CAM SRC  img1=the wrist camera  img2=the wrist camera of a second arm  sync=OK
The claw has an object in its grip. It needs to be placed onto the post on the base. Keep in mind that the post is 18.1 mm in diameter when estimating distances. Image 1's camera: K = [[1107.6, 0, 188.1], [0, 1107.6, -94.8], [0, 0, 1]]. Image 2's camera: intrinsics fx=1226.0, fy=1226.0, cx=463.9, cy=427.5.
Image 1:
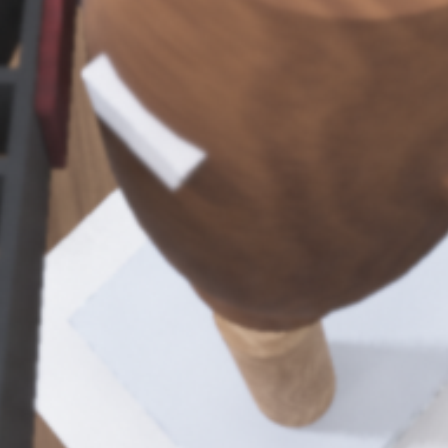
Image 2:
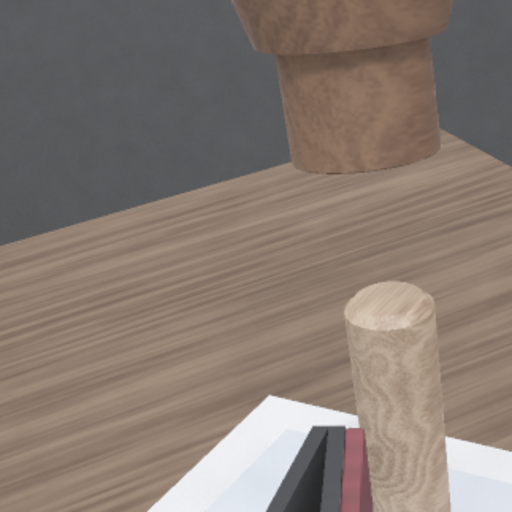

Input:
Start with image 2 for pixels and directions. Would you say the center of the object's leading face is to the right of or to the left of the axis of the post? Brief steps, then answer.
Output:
Leading end at (366, 154), post at (388, 298)
Gap along the axis ≈ 28.5 mm
Pushed straight on, it lands at (381, 288)
Its miss has a component of 6.3 px left
Scale that way ≈ 5.0 px/mm
Offset = 6.3 / 5.0 = 1.3 mm
Answer: Left
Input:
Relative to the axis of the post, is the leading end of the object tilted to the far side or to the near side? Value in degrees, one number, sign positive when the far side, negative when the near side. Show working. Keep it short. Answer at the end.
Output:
If it were straight, the object would be seen about 68° from end-on
It's seen about 78° from end-on
Its rear end leans 78 - 68 = 10° to the far side, so its leading end points to the near side
Answer: -10
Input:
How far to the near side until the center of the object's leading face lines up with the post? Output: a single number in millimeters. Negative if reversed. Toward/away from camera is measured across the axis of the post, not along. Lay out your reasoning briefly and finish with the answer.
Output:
Image 2: leading end at (366, 154), post at (388, 298)
Image 1: leading end at (269, 235), post at (261, 298)
Let g be the gap along the axis, d the offset away from image 2's camera, and s the offset to the right in image 2
s ≈ -1.3 mm
In image 2 it looks 27.1 mm out along the axis: 0.88 g + 0.48 d = 27.1
In image 1 it looks 4.3 mm across the axis (right is positive): 0.83 d - 0.55 s = 4.3
Solving: g = 28.4 mm, d = 4.3 mm
Answer: 4.3
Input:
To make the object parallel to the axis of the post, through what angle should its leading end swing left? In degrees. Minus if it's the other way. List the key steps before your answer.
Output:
Leading end at (366, 154)
20 mm back along its center line: (352, 45)
If it were straight, that would be at (355, 49)
The difference has a component of 2.5 px left
At about 5.56 px/mm, that's 2.5 / 5.56 = 0.4 mm
Its rear end leans asin(0.4 / 20) = 1° that way, so its leading end points right
Answer: 1
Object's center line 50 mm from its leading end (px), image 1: (295, 84)
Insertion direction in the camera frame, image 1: [0.17, 0.59, 0.79]
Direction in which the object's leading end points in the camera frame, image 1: [0.00, 0.58, 0.81]
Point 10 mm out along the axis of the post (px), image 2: (383, 253)
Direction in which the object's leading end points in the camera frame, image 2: [0.09, 0.90, 0.43]
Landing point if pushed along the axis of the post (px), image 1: (288, 296)
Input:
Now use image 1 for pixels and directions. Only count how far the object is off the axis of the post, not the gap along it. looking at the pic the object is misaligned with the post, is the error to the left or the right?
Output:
to the right
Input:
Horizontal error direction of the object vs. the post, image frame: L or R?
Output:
R
